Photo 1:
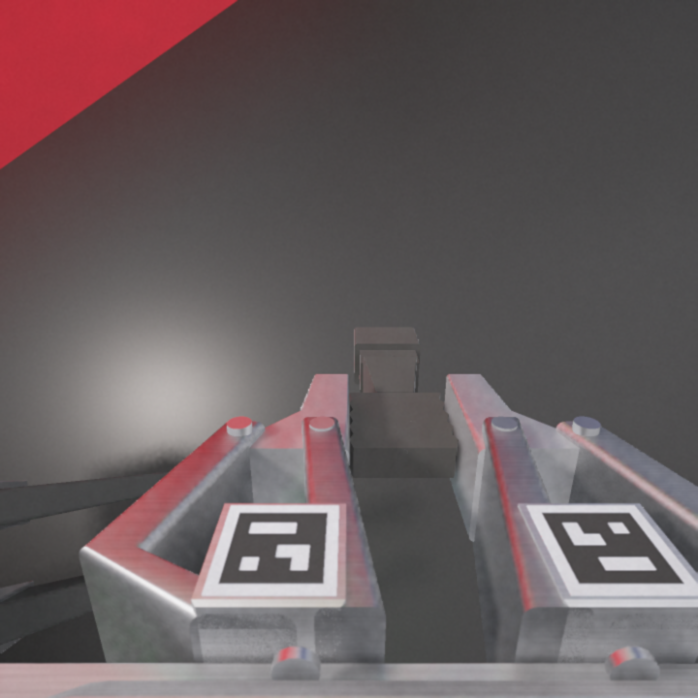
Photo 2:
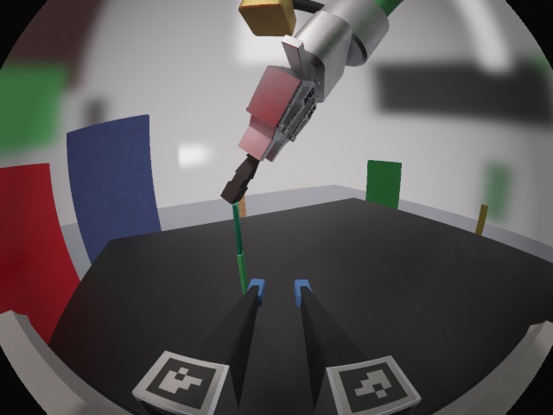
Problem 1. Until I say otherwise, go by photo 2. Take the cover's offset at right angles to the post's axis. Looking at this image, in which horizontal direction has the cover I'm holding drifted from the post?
To the left.
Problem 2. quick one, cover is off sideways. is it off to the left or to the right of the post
to the left
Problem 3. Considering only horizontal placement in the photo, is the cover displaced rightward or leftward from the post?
It's displaced leftward.
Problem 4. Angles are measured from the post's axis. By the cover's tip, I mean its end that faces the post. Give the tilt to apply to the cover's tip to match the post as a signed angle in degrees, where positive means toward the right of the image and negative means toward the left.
+32.3°
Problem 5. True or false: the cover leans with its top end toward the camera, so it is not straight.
True
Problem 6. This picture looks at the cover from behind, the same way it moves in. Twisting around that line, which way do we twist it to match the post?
Counterclockwise.
